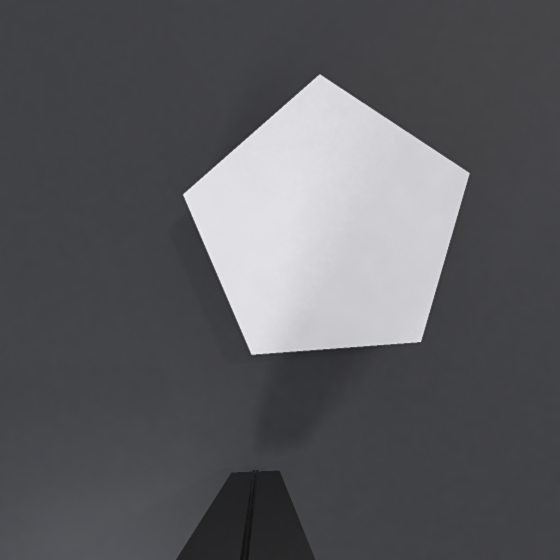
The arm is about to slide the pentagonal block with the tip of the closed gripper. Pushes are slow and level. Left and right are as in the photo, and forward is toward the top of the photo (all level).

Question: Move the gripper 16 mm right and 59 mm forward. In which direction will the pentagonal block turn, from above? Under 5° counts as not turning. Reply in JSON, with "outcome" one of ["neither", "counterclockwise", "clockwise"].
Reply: {"outcome": "neither"}

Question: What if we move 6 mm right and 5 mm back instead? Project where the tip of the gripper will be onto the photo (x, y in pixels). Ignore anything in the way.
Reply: (276, 499)

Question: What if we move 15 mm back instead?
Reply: (256, 528)
